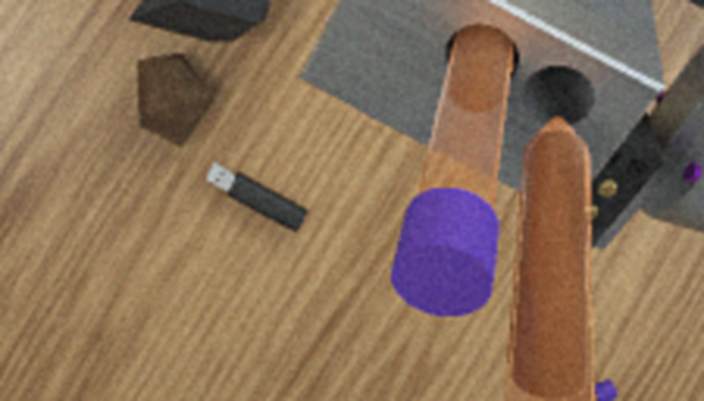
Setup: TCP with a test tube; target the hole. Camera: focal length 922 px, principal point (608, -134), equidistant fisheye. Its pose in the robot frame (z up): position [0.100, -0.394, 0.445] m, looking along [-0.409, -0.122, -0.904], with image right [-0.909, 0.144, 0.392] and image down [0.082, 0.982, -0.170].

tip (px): (557, 123)
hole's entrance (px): (558, 96)
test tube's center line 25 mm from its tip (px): (553, 225)
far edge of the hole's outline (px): (557, 126)
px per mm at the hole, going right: 6.0
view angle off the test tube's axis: 35°
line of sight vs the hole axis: 33°
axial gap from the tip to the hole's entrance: 8.0 mm
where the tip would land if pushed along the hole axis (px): (558, 96)

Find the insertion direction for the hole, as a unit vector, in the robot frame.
[-0.39, -0.43, -0.81]

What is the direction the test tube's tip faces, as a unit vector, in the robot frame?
[-0.39, -0.43, -0.81]

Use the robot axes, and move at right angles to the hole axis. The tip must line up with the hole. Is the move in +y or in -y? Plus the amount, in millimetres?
0.0 mm

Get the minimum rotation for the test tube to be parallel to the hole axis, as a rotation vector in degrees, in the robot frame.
[0, 0, 0]
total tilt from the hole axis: 0°
